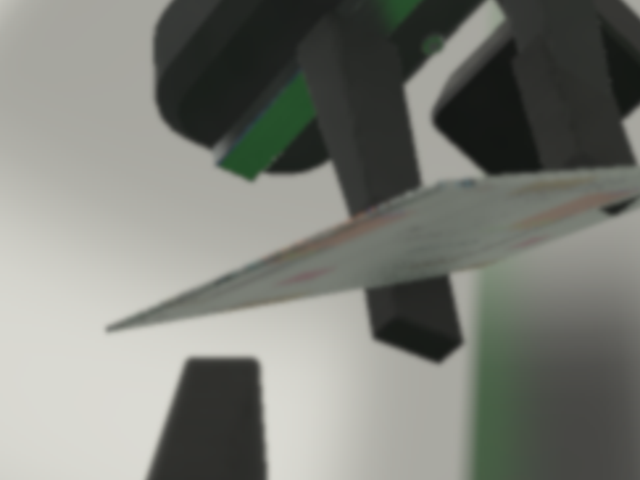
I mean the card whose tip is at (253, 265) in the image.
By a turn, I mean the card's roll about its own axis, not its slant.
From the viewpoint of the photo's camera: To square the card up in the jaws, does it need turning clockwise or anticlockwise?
anticlockwise
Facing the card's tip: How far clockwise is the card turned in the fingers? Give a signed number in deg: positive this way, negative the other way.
18.0
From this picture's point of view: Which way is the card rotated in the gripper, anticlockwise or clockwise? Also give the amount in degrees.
clockwise, 18.0°
